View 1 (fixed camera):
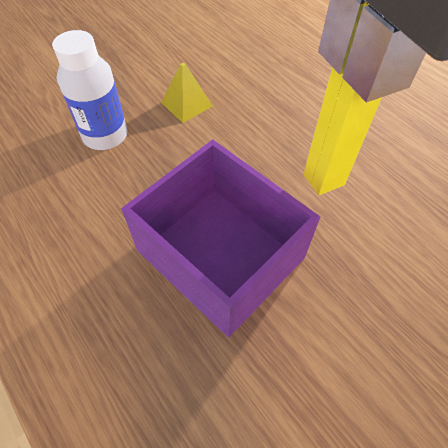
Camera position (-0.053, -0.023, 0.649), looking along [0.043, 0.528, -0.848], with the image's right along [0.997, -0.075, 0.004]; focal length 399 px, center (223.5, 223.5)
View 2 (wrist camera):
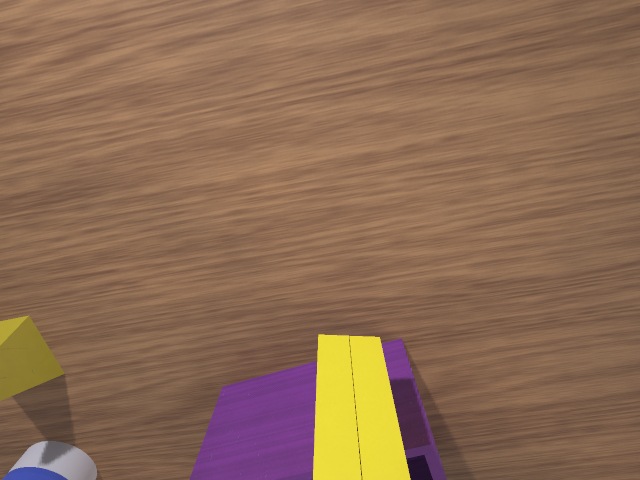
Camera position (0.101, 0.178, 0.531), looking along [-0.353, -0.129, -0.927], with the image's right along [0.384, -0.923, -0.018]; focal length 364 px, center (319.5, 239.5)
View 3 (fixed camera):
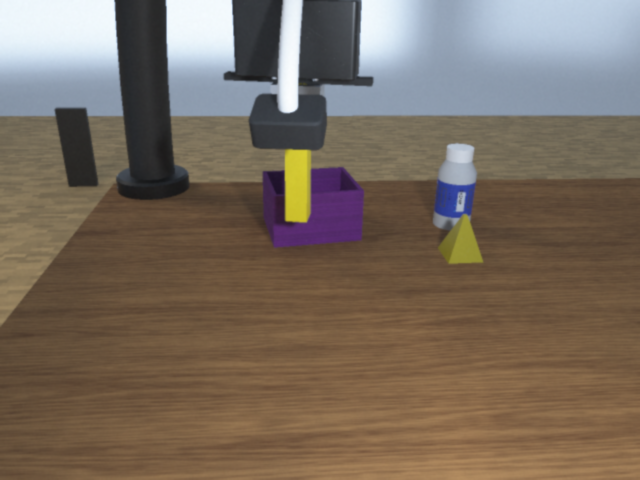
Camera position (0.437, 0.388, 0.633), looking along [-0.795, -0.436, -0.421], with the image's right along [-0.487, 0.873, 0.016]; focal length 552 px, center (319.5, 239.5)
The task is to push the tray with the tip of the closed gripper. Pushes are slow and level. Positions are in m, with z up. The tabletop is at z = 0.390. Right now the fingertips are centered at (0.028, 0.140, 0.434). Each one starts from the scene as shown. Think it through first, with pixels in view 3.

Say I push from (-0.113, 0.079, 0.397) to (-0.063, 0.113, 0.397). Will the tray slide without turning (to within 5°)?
Center of mass: (310, 209)
Path: (314, 198) to (319, 217)
Looking along the push, its line passes 0.012 m left of the center of mass.
Pushing on the left turns it clockwise.
Answer: No.

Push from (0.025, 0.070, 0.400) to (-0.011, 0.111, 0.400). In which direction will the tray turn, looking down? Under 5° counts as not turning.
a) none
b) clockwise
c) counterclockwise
Center of mass: (310, 209)
Path: (241, 234) to (293, 230)
Looking along the push, its line passes 0.023 m right of the center of mass.
Pushing on the right turns it counterclockwise.
Answer: c
